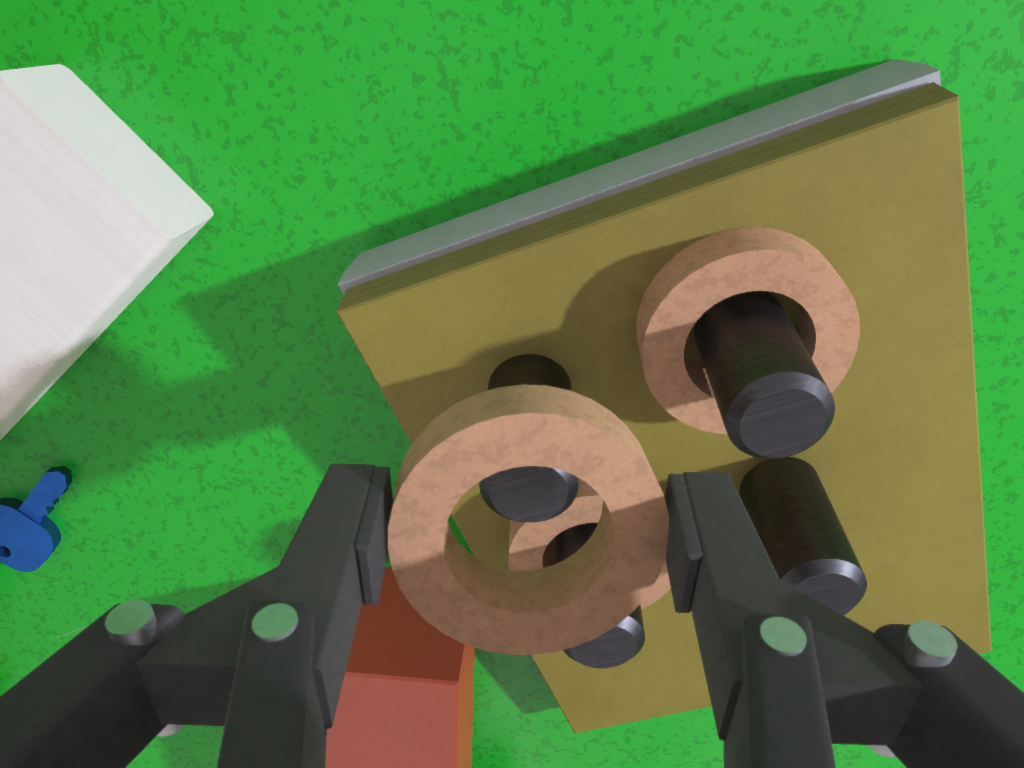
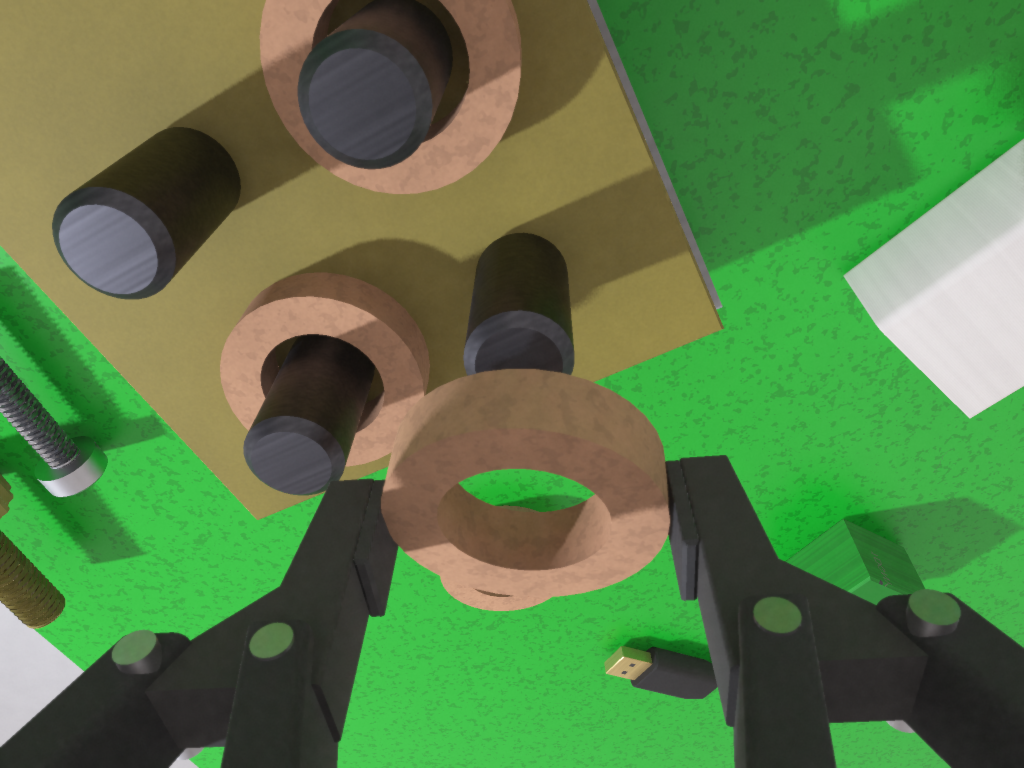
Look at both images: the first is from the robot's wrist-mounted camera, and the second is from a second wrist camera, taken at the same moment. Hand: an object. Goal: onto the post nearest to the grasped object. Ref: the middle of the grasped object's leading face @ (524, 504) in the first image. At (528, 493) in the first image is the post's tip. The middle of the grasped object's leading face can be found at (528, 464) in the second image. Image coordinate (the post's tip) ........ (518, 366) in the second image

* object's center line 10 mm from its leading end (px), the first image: (529, 542)
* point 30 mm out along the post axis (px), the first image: (527, 642)
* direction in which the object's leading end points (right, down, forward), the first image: [-0.05, -0.38, 0.92]
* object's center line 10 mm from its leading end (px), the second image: (523, 523)
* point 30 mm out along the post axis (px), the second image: (514, 503)
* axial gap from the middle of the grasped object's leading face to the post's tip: 12 mm
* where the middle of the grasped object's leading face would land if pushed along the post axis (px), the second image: (528, 413)
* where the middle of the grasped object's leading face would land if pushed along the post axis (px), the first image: (525, 452)

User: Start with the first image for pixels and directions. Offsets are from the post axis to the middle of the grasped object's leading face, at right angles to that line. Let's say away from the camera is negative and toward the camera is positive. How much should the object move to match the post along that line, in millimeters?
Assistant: -9 mm

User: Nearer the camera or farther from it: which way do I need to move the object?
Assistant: Farther from it.

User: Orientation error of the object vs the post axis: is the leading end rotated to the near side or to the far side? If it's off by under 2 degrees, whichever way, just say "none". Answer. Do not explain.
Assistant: far side

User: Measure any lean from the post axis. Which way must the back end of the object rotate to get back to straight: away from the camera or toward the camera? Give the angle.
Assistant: Away from the camera, 12°

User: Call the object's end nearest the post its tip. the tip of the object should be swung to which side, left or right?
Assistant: right

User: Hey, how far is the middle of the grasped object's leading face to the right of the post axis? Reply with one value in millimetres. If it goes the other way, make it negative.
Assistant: -1

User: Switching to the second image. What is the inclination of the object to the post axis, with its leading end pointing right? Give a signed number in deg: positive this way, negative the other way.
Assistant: +3

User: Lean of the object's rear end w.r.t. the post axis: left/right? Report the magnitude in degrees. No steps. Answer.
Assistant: left, 3 degrees
